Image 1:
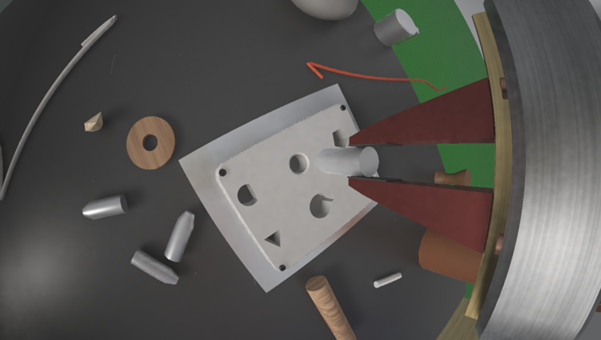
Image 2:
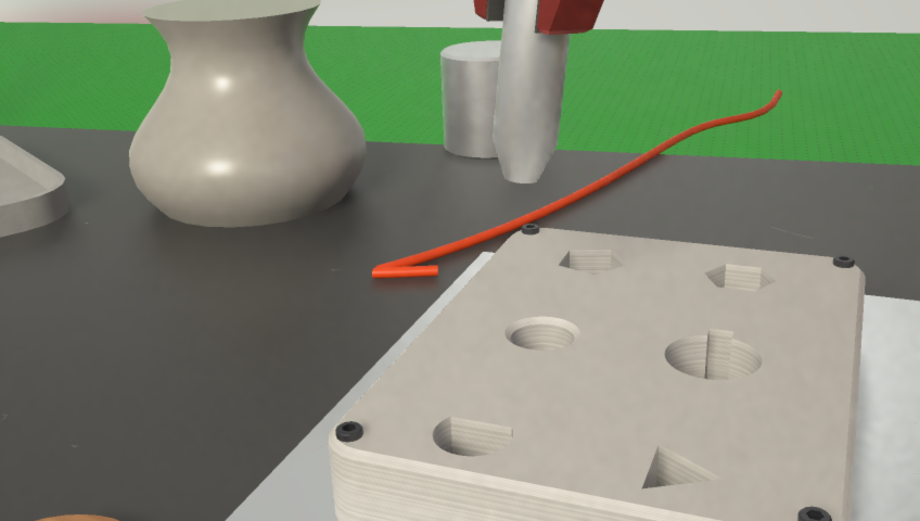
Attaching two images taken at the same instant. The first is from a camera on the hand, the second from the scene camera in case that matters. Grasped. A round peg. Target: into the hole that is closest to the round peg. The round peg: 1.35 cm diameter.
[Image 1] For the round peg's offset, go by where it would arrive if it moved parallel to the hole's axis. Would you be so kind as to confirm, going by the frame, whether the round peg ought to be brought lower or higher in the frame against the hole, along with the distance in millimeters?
Lower, 0.8 mm

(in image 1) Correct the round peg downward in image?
Yes

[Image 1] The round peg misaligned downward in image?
No

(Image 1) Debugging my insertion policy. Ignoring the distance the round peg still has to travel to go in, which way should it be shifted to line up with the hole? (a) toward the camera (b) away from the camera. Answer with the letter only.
b

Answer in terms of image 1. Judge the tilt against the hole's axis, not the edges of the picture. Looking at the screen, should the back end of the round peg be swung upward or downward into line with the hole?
upward

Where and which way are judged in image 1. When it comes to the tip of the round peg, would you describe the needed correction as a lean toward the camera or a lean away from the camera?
Away

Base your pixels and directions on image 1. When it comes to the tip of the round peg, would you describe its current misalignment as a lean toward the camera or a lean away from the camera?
Toward

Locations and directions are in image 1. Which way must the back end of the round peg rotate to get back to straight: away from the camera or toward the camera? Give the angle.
Toward the camera, 5°
